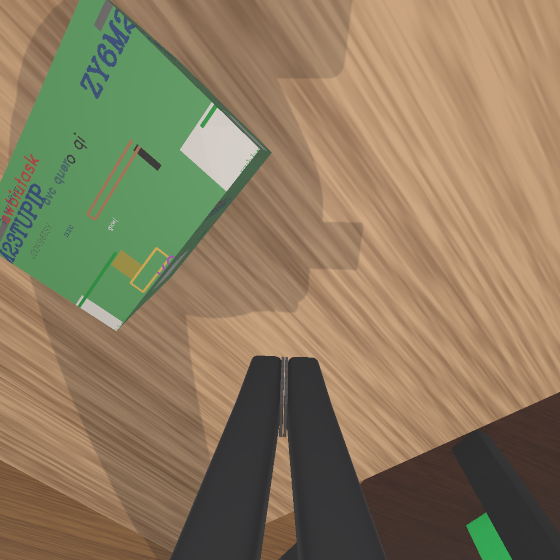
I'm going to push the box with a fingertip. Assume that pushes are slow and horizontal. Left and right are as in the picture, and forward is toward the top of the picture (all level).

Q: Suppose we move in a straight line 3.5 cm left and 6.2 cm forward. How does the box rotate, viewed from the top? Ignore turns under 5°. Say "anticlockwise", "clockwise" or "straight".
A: anticlockwise
